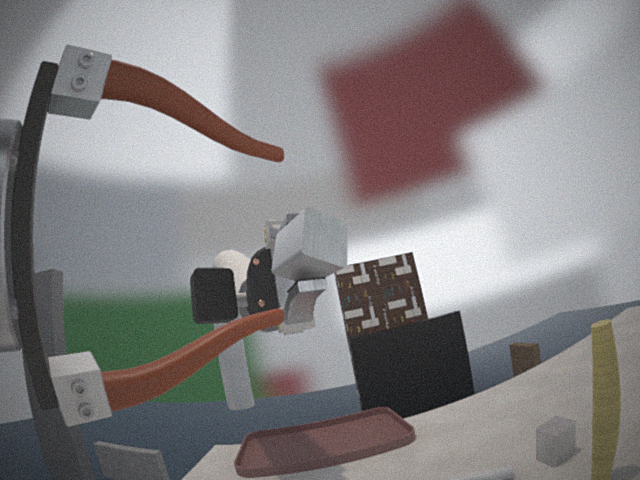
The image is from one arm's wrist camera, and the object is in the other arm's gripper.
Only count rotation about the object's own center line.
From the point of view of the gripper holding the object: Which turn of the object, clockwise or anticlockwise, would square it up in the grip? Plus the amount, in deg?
17° clockwise
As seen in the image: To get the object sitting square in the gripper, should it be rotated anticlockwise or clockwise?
anticlockwise
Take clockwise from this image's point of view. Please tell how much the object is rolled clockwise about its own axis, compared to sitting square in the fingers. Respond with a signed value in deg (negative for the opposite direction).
+17
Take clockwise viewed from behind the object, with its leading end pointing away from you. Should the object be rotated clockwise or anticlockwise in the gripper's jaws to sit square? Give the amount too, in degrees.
17° clockwise
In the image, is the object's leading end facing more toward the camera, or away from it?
toward
